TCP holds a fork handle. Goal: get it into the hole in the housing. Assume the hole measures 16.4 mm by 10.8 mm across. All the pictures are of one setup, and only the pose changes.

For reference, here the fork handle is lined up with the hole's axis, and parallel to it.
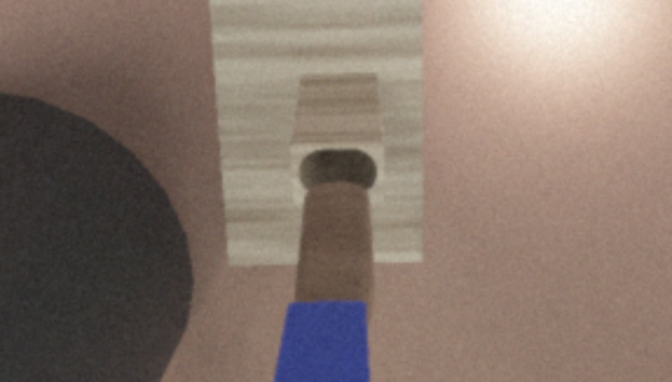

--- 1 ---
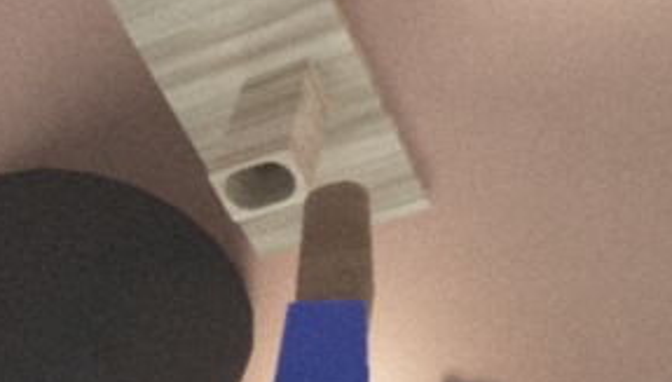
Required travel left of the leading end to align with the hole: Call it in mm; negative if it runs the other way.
15.9
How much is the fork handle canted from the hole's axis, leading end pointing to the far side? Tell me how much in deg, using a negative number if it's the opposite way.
9.7
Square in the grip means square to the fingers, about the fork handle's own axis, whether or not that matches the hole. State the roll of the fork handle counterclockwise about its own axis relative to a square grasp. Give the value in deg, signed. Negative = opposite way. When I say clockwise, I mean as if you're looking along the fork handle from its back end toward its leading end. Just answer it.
10.4
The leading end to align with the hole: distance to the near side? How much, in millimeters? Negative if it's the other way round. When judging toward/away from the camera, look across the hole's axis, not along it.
-11.7
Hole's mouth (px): (260, 186)
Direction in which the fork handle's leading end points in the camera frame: [0.01, -0.30, 0.95]

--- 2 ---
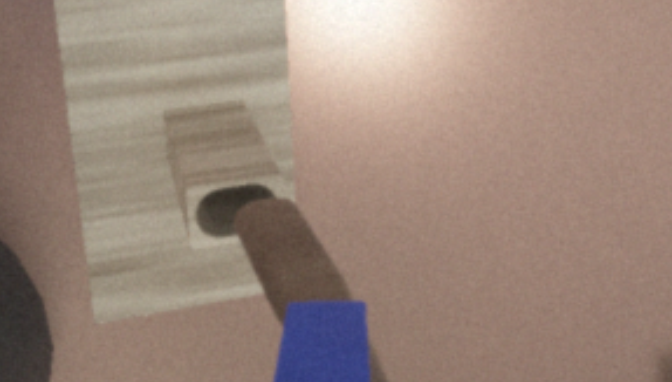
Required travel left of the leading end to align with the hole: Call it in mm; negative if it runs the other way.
4.6
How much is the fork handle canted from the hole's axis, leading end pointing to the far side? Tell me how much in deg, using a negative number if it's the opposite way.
2.2
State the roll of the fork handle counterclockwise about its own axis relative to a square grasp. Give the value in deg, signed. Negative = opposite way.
0.0
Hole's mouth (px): (236, 210)
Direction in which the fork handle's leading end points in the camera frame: [-0.31, -0.23, 0.92]

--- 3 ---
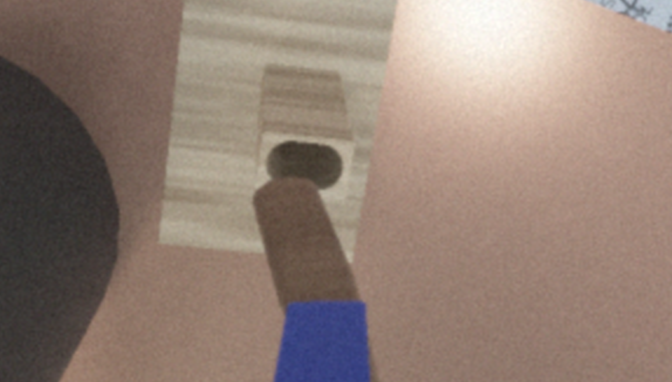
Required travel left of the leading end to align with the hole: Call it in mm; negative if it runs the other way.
-4.8
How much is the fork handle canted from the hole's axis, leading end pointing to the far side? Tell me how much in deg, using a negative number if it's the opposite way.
-1.3
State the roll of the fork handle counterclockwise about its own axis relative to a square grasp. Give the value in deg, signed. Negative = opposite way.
2.0
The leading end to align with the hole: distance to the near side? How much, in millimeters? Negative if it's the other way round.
-1.1
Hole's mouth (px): (304, 165)
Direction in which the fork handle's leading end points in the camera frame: [-0.22, -0.32, 0.92]
